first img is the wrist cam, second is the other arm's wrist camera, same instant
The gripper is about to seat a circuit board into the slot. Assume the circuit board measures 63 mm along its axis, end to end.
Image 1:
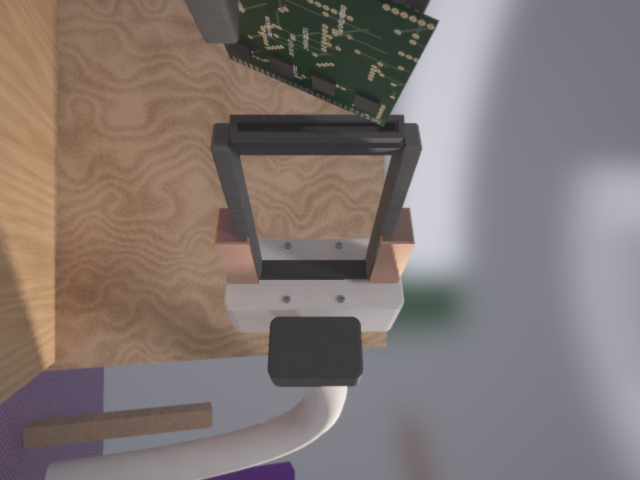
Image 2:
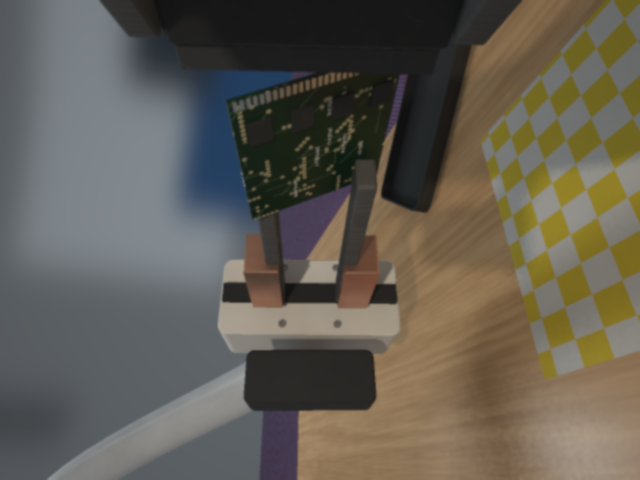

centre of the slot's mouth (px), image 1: (317, 126)
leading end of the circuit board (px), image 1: (307, 91)
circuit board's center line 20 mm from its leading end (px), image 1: (306, 64)
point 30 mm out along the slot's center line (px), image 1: (319, 97)
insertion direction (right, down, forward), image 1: [-0.02, 0.02, 1.00]
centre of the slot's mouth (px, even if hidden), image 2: (307, 60)
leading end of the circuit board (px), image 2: (319, 73)
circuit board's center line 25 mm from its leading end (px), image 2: (317, 133)
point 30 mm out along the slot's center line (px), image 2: (306, 141)
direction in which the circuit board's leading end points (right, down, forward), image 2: [0.02, -0.47, -0.88]
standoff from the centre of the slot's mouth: 11 mm
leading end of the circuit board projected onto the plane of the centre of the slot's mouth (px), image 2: (320, 38)
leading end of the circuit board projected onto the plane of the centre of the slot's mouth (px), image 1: (307, 102)
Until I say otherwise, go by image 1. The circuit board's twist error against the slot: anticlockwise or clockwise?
The twist error is clockwise.
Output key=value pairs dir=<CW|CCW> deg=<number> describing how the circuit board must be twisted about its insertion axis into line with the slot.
dir=CCW deg=24
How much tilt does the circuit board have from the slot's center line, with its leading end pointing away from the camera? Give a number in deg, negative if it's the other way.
-1
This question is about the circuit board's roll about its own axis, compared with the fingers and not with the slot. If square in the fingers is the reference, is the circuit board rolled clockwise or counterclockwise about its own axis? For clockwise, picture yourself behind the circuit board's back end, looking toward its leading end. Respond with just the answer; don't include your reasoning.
clockwise
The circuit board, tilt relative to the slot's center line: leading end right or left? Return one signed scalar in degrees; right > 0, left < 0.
+1
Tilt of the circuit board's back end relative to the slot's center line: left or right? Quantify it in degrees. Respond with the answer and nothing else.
1° left
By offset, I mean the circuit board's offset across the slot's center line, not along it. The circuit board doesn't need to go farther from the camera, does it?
No, it doesn't.
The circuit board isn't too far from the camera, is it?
Yes, it is.
